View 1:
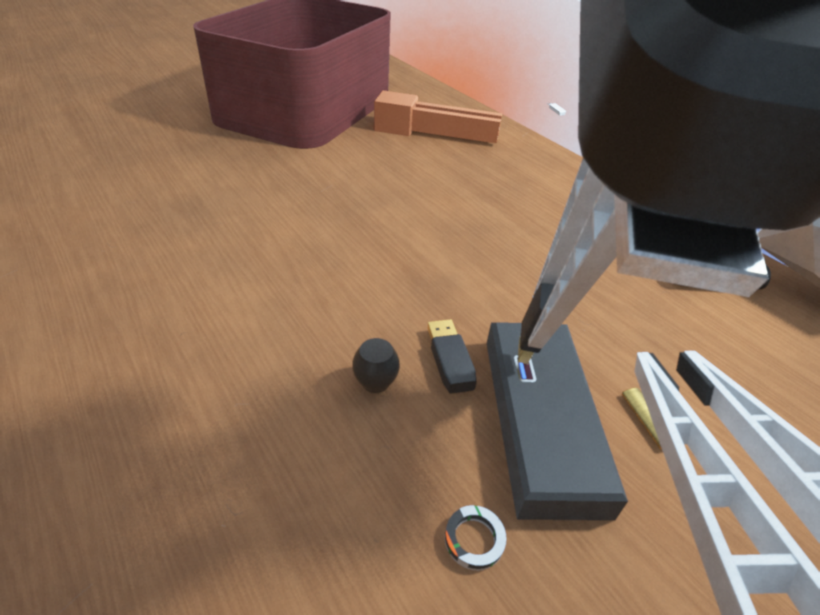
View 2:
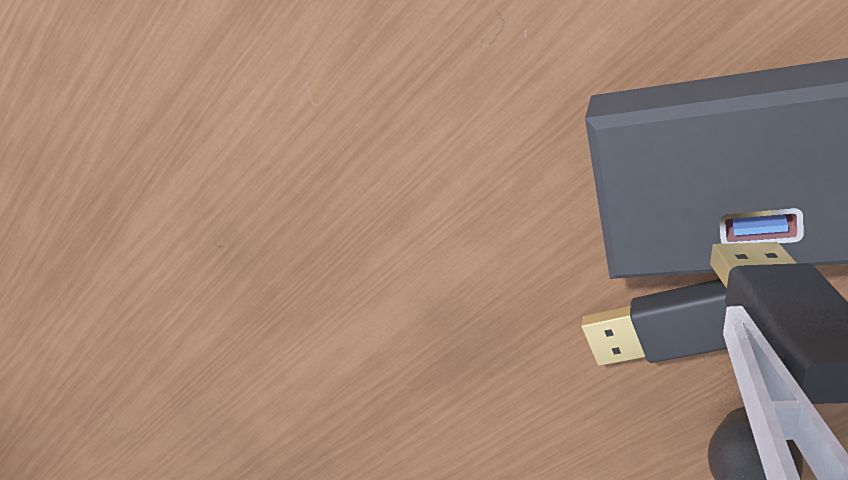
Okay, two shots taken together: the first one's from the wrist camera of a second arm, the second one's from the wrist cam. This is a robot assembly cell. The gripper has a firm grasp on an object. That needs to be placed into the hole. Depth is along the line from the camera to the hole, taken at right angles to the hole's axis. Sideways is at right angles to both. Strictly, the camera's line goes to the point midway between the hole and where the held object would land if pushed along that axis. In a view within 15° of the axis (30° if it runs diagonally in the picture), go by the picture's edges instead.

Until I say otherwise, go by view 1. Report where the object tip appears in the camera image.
[523, 350]
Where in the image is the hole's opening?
[525, 368]
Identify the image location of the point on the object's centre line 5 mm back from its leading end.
[526, 345]
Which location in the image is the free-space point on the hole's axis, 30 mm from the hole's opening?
[540, 316]
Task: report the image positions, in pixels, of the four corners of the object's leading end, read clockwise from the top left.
[519, 337], [529, 339], [527, 364], [517, 362]
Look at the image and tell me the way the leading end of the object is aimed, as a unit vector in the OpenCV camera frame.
[-0.06, 0.54, 0.84]
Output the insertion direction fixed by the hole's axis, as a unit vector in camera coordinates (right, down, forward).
[-0.06, 0.74, 0.67]
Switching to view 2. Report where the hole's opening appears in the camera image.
[760, 228]
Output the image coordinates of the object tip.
[743, 252]
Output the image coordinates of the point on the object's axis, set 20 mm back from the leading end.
[787, 308]
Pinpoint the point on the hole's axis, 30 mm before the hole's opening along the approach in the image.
[779, 314]
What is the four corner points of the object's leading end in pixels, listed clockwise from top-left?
[712, 243], [777, 241], [774, 262], [709, 264]
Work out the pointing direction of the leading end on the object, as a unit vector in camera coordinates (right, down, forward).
[0.02, -0.44, 0.90]
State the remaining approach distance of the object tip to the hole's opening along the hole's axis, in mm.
6.8 mm
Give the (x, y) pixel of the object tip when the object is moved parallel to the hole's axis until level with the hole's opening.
[740, 236]
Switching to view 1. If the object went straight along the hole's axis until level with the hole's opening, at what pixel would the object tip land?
[520, 361]
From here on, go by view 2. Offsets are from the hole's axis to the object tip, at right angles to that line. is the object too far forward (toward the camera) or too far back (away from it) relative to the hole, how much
too far back, 1.0 mm
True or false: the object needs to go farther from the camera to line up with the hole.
False
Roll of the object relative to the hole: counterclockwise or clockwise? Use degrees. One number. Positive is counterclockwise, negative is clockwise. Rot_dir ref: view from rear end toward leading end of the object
-10.7
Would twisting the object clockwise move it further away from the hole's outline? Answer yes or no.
Yes
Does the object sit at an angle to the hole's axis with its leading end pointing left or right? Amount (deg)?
15.0 degrees left
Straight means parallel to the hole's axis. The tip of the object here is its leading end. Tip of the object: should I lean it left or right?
Right.
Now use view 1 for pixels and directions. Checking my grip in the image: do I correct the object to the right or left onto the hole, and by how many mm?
Right, 2.7 mm
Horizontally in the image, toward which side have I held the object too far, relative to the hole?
The left.
